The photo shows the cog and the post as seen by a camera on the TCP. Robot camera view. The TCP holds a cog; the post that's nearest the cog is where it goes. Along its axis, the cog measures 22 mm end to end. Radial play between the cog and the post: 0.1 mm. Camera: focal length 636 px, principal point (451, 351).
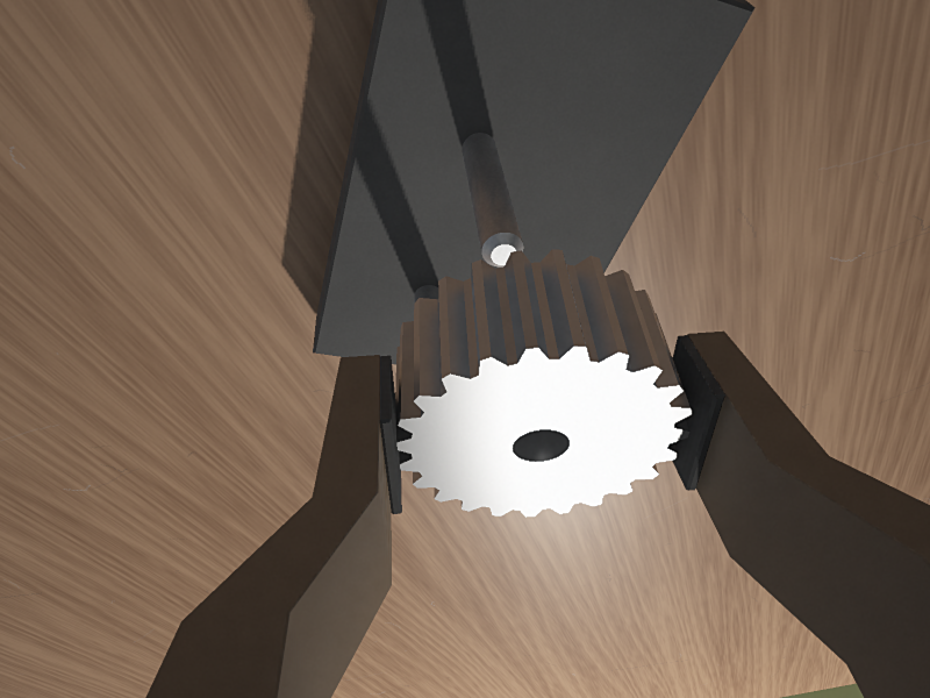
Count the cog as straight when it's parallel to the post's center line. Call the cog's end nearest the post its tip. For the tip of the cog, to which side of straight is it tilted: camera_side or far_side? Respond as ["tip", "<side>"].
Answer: ["tip", "camera_side"]

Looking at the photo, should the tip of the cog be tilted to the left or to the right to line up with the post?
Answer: To the left.
